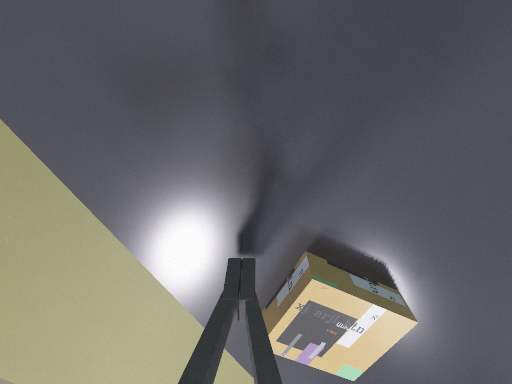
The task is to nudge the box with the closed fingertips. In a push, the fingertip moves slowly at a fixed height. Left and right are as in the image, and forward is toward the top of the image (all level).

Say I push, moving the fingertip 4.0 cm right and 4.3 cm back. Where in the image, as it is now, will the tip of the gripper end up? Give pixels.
[303, 319]

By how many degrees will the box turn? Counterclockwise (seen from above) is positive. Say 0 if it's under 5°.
19

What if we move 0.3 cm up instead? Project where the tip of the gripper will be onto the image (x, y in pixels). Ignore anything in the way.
[241, 272]
